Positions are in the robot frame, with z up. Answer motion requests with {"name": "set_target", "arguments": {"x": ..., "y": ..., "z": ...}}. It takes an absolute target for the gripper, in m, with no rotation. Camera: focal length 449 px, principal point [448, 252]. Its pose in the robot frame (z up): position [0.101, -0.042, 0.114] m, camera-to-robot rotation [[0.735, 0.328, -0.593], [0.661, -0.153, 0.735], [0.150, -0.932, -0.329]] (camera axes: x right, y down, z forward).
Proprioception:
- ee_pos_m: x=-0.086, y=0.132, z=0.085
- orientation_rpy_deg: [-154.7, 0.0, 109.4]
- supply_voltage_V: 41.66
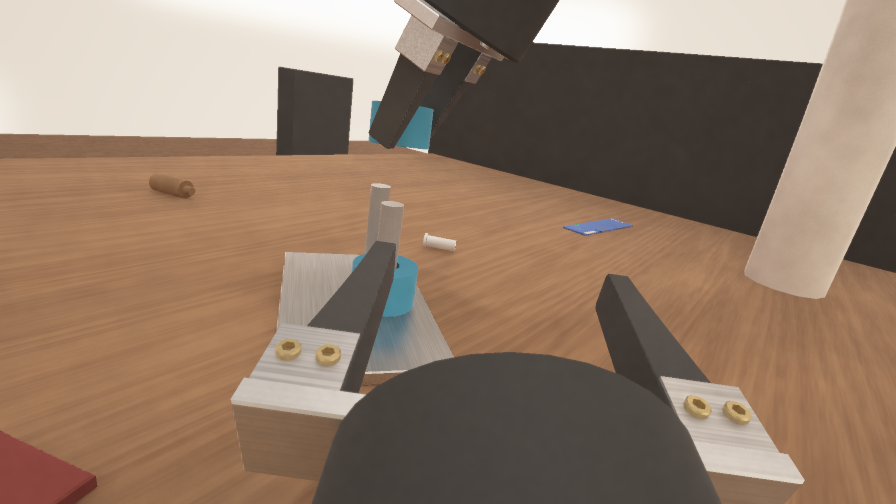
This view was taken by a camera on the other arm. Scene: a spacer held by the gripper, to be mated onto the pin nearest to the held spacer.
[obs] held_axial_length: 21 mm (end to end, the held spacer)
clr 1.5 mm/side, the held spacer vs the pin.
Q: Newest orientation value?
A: [-154.7, 0.0, 109.4]

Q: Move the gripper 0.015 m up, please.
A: {"name": "set_target", "arguments": {"x": -0.086, "y": 0.132, "z": 0.100}}
